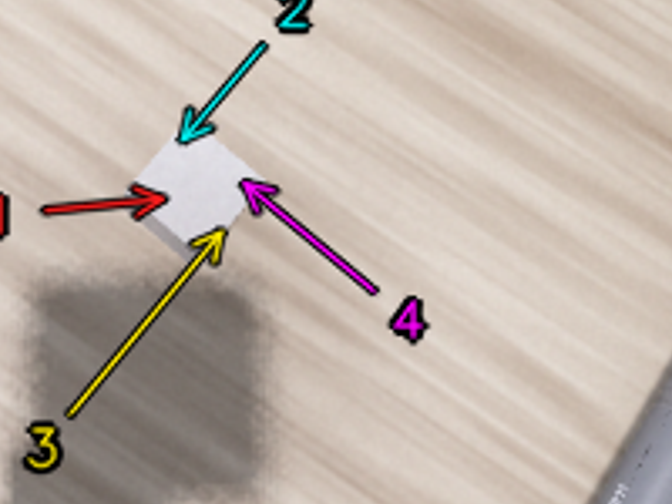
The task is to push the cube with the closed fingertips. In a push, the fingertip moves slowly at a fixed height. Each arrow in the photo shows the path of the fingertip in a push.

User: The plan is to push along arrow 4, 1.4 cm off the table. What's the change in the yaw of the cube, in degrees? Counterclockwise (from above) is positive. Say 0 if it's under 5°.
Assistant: 41
